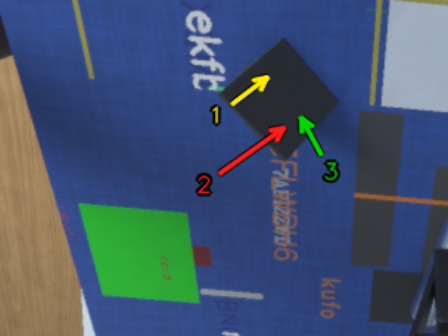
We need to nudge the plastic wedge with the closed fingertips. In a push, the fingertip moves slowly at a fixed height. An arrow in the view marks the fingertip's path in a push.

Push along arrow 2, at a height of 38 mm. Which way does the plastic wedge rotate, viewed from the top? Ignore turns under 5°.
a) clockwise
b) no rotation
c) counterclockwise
c

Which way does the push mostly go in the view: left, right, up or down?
right
